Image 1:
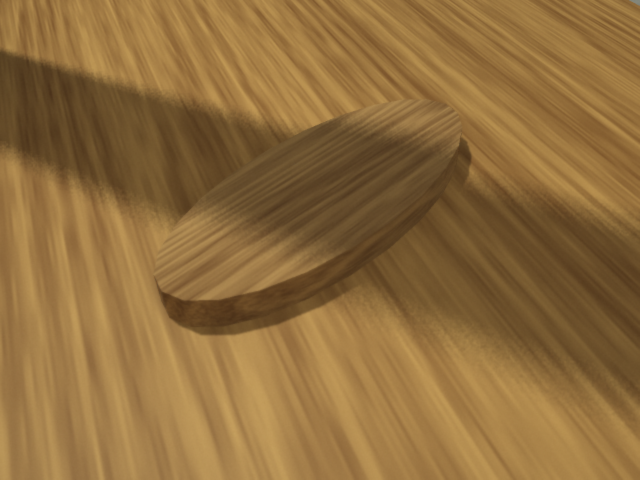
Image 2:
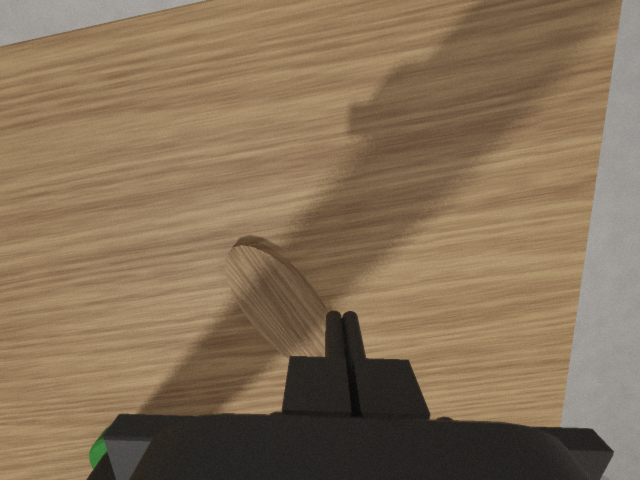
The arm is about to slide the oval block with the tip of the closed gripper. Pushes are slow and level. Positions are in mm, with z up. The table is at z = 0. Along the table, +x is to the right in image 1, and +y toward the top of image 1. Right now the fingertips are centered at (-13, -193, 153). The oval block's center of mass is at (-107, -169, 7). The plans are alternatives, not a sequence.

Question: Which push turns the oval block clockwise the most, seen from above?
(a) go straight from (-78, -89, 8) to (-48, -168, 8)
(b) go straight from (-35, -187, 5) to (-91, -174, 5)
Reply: (a)

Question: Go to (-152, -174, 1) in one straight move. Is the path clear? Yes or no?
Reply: No

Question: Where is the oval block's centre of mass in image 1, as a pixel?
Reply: (326, 196)

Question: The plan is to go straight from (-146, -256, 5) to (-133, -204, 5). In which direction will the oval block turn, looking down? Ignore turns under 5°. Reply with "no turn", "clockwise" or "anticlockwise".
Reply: clockwise

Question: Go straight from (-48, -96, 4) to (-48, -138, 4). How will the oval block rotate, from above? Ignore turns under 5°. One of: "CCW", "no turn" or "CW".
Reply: CW

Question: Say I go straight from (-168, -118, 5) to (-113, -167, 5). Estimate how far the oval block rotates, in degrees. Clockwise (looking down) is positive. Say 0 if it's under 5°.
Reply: 0

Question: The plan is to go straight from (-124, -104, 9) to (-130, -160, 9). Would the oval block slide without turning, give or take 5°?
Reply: No.

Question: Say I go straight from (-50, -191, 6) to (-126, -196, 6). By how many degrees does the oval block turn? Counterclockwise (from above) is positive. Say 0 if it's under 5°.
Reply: -25

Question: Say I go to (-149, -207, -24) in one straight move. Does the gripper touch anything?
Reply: Yes.

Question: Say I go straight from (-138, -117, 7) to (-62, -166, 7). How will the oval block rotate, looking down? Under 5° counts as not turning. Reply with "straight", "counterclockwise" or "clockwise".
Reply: clockwise

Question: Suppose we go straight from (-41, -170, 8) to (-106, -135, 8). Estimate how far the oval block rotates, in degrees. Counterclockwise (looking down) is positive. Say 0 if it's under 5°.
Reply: 37

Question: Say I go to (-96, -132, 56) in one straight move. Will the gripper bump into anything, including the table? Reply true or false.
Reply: false

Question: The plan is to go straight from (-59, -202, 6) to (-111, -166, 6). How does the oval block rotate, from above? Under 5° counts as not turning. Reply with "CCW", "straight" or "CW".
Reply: straight

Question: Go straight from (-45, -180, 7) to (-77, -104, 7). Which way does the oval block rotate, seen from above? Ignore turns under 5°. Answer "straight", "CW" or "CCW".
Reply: CCW
